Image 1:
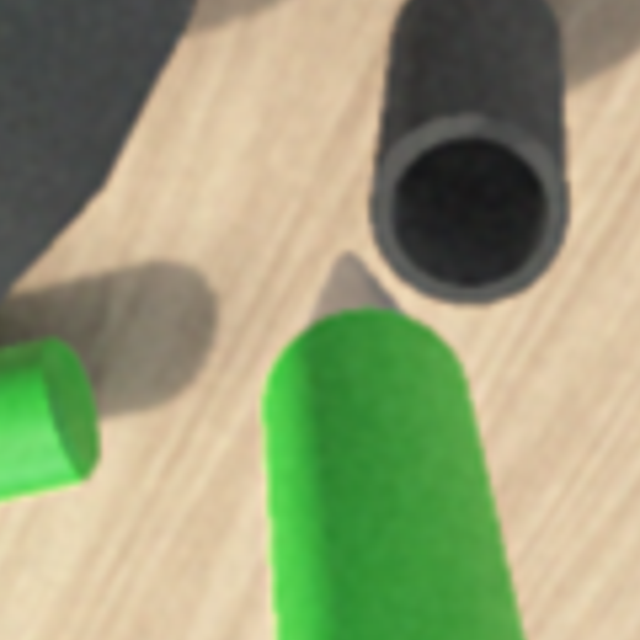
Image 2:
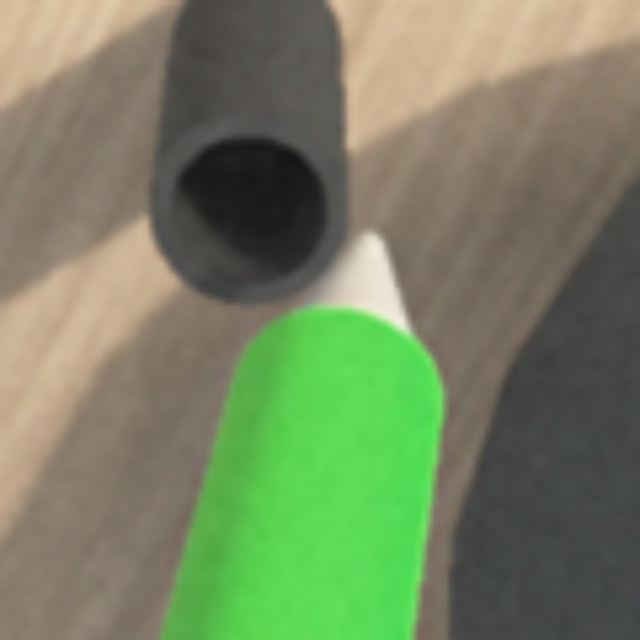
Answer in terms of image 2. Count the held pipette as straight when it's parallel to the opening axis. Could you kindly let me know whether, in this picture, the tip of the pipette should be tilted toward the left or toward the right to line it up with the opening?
The tip should be tilted toward the left.
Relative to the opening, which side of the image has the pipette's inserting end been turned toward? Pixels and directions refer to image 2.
Right
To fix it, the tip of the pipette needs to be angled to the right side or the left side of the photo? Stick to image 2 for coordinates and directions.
It needs to be angled to the left side.
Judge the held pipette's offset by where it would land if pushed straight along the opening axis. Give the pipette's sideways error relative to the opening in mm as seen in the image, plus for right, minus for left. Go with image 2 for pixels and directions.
+8.5 mm
